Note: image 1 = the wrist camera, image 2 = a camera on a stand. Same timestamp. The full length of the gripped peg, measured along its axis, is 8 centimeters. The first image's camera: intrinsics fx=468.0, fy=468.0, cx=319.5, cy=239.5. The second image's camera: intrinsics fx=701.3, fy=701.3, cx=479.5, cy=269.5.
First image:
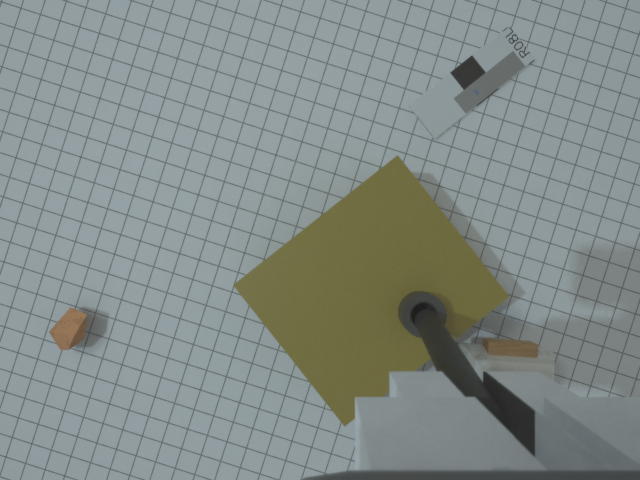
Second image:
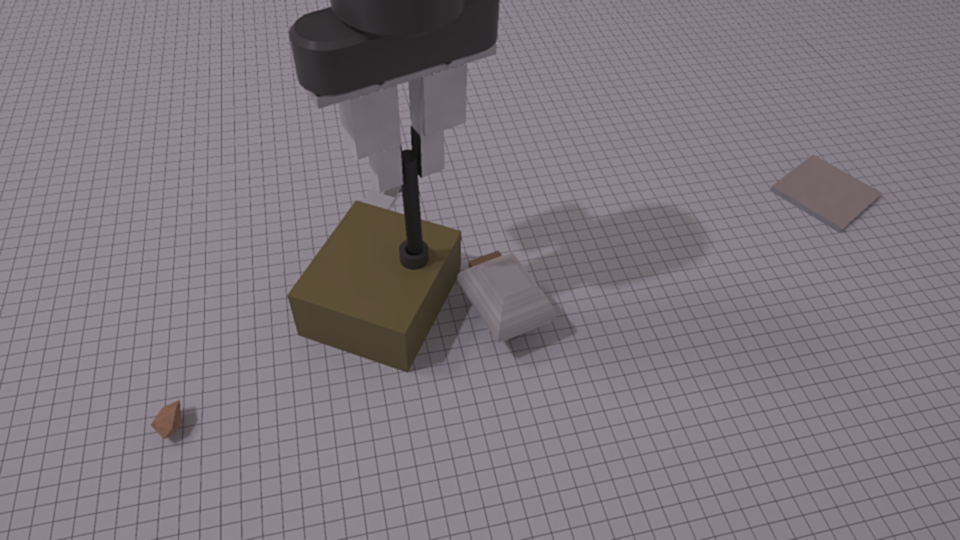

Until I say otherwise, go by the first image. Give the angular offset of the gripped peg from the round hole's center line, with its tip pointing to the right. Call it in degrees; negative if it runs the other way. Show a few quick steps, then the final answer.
Tip at (427, 321)
50 mm back along its center line: (453, 368)
If it were straight, that would be at (466, 350)
The difference has a component of 12.6 px to the left
At about 3.44 px/mm, that's 12.6 / 3.44 = 3.7 mm
Its tail end leans asin(3.7 / 50) = 4° that way, so its tip points to the right
Answer: 4
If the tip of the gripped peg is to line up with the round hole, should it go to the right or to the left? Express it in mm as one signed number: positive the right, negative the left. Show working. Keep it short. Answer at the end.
Tip at (427, 321), round hole at (424, 315)
Gap along the axis ≈ 2.9 mm
Pushed straight in, it lands at (425, 319)
Its miss has a component of 1.1 px to the right
Scale that way ≈ 2.48 px/mm
Offset = 1.1 / 2.48 = 0.4 mm
Answer: -0.4
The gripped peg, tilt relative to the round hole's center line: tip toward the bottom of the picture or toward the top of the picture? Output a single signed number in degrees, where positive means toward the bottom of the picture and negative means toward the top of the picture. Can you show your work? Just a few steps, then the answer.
Tip at (427, 321)
50 mm back along its center line: (453, 368)
If it were straight, that would be at (466, 350)
The difference has a component of 17.7 px toward the bottom of the picture
At about 3.44 px/mm, that's 17.7 / 3.44 = 5.1 mm
Its tail end leans asin(5.1 / 50) = 6° that way, so its tip points toward the top of the picture
Answer: -6
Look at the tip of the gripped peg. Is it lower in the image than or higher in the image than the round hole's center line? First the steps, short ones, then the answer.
Tip at (427, 321), round hole at (424, 315)
Gap along the axis ≈ 2.9 mm
Pushed straight in, it lands at (425, 319)
Its miss has a component of 4.0 px toward the bottom of the picture
Scale that way ≈ 2.48 px/mm
Offset = 4.0 / 2.48 = 1.6 mm
Answer: lower
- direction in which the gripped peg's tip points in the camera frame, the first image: [0.07, -0.10, 0.99]
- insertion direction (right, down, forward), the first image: [0.00, 0.00, 1.00]
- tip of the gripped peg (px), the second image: (415, 246)
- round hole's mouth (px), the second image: (413, 248)
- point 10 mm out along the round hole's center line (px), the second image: (413, 237)
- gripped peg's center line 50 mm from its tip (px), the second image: (410, 193)
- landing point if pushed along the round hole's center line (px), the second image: (415, 250)
